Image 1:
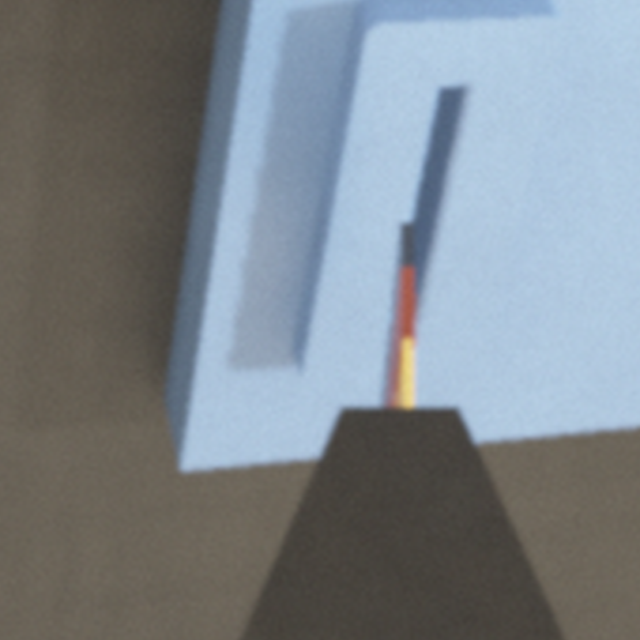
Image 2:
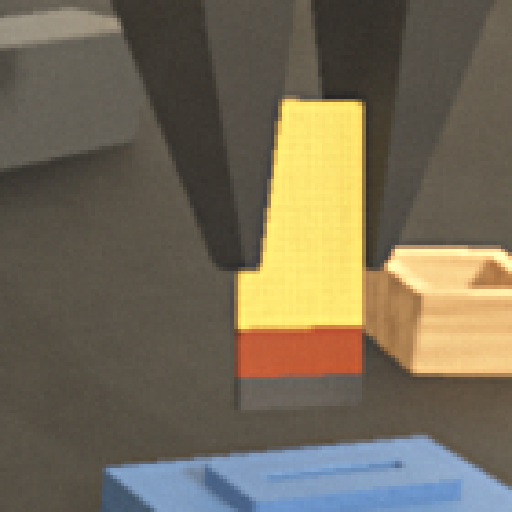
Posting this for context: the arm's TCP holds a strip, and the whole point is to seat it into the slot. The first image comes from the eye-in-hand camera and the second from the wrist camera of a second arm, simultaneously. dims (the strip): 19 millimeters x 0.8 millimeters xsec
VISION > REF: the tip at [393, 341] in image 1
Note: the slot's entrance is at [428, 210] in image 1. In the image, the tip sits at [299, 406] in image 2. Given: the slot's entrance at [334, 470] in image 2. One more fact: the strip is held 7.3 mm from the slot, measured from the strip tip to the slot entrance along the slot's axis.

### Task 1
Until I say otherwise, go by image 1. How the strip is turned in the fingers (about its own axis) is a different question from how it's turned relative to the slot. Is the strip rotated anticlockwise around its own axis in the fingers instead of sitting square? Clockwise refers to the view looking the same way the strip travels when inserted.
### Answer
no
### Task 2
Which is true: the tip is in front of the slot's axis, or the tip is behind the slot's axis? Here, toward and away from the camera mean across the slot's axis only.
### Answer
behind
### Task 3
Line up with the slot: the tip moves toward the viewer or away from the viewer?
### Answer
toward
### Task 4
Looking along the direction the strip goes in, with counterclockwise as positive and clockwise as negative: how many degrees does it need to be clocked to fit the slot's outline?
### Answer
-4°
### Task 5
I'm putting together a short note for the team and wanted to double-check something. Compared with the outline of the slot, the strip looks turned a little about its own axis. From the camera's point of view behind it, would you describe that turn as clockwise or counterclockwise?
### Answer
Counterclockwise
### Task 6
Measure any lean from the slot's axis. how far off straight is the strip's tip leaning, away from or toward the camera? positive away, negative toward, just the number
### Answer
+8°
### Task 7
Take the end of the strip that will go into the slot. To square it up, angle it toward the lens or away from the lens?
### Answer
Toward the lens
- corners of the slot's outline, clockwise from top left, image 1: [439, 89], [468, 88], [416, 321], [390, 323]
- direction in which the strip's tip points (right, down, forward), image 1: [-0.02, -0.50, 0.87]
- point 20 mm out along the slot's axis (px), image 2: [353, 318]
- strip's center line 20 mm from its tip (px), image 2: [300, 246]
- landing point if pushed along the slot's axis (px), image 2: [293, 461]
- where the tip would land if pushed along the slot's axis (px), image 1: [364, 256]
